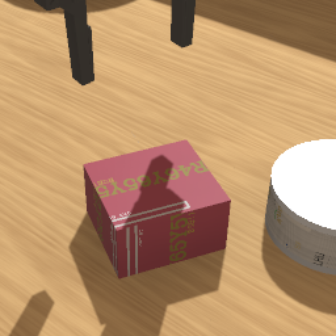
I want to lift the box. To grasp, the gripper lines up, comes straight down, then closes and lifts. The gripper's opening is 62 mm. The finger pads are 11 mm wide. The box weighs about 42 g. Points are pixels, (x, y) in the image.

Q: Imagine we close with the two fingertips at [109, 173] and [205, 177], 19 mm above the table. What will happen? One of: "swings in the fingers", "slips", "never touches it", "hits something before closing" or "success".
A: slips
